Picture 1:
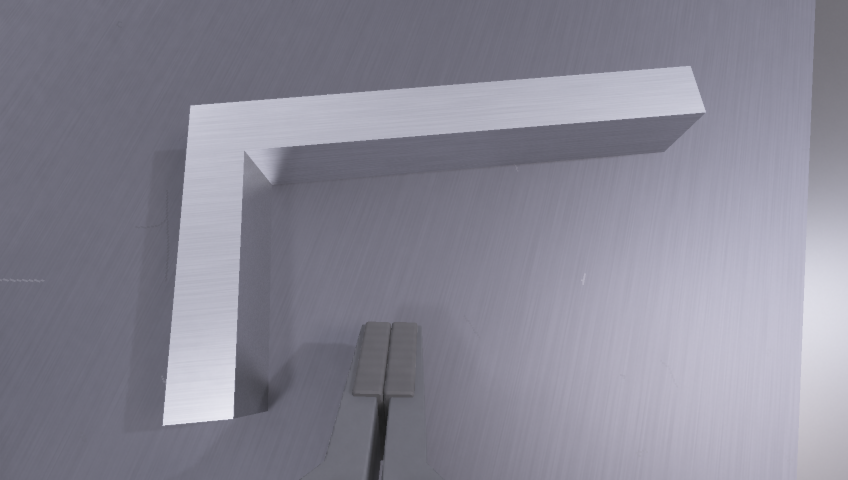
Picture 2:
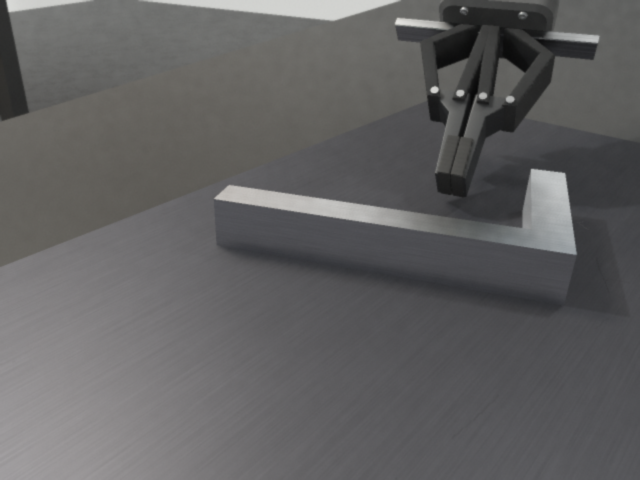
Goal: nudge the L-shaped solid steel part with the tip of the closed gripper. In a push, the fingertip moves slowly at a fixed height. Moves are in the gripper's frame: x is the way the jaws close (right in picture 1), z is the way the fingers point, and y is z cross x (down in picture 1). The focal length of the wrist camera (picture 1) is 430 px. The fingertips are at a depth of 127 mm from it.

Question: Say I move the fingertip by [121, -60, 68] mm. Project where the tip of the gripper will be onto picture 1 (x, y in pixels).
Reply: [742, 98]

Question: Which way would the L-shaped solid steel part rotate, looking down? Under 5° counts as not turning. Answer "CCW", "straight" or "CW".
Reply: straight

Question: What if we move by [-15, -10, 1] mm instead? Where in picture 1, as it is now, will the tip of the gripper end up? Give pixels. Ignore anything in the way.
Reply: [339, 325]
